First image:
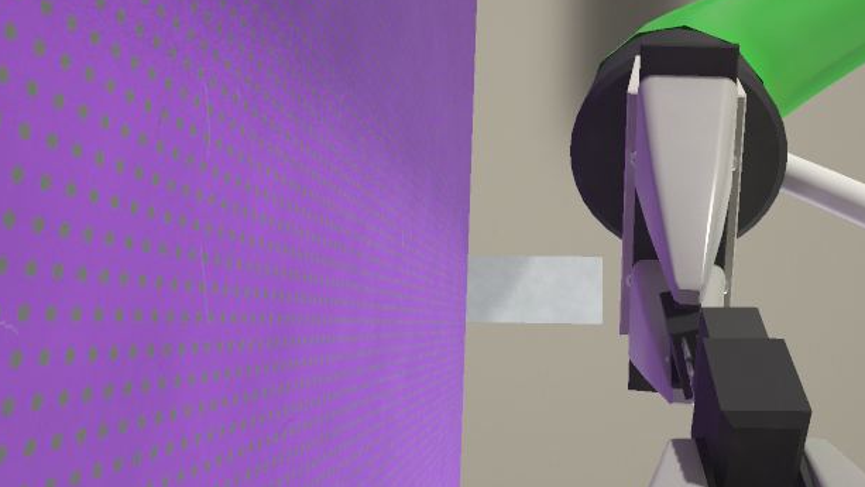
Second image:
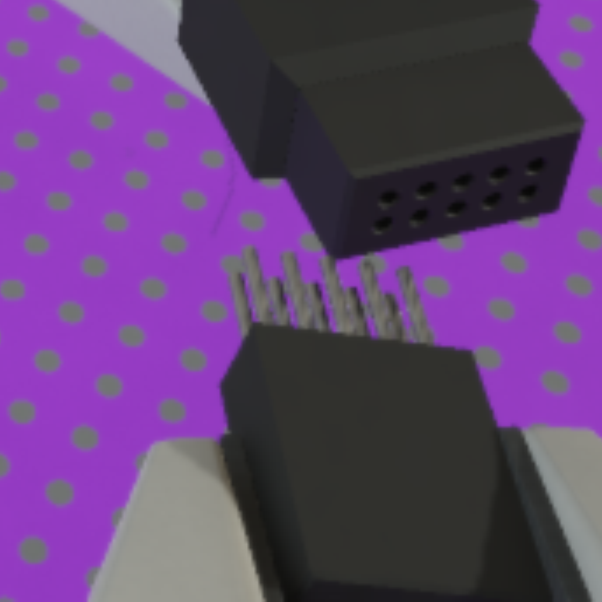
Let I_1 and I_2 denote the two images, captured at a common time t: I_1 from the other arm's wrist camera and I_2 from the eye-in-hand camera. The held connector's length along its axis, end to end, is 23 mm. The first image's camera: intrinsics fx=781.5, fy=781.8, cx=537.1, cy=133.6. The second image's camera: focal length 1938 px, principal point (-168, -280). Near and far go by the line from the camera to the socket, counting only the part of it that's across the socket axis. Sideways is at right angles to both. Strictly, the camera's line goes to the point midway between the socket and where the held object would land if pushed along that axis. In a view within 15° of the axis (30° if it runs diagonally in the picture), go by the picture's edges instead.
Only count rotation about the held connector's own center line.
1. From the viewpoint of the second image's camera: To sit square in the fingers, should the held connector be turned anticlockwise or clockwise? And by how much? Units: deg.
14° anticlockwise

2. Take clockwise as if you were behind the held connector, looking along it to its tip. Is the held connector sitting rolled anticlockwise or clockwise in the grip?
Clockwise

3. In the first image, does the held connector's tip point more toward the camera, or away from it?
Toward
